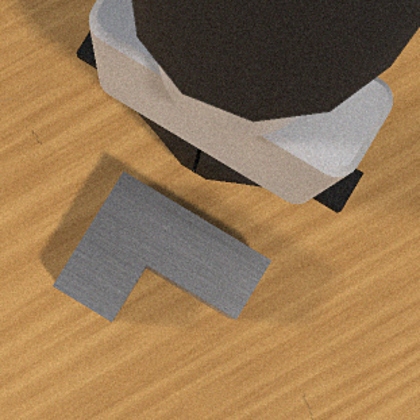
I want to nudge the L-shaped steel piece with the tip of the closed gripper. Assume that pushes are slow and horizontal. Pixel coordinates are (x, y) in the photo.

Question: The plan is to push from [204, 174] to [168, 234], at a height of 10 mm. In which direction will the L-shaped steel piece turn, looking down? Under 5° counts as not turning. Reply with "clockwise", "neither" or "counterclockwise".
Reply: neither
